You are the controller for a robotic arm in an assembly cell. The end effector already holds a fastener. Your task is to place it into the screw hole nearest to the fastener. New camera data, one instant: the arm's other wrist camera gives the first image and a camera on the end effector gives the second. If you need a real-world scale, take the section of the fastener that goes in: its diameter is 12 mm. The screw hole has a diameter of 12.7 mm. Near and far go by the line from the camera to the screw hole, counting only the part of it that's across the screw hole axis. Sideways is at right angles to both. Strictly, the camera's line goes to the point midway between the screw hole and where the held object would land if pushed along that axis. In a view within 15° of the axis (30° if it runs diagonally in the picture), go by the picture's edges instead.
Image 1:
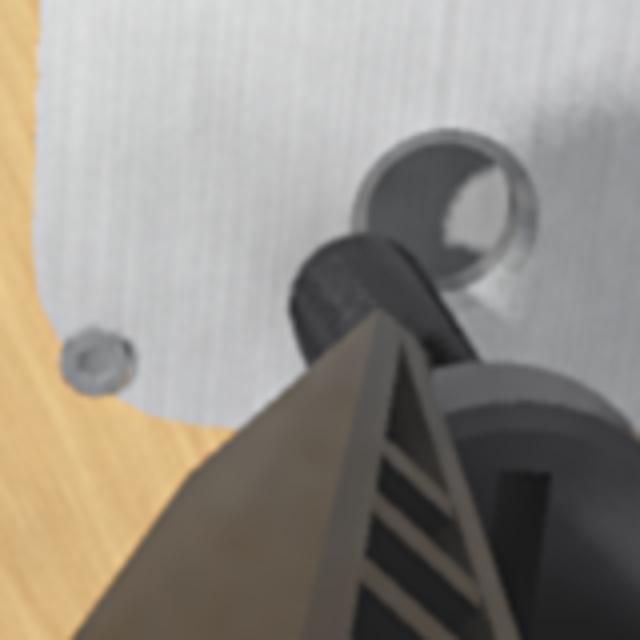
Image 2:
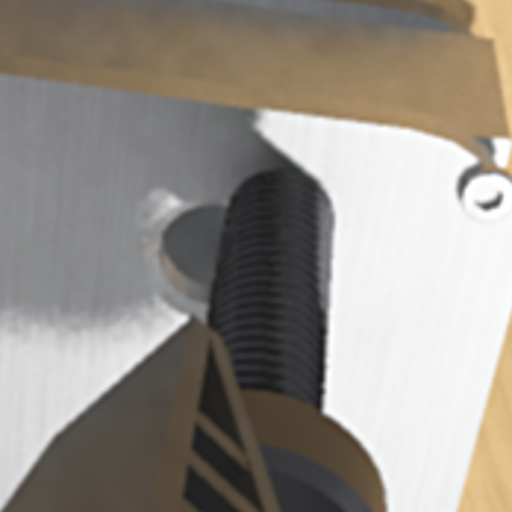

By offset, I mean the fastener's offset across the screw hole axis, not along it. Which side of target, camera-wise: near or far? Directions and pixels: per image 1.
Far.
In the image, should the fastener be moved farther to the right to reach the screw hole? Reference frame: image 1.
Yes
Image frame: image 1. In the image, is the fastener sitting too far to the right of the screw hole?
No
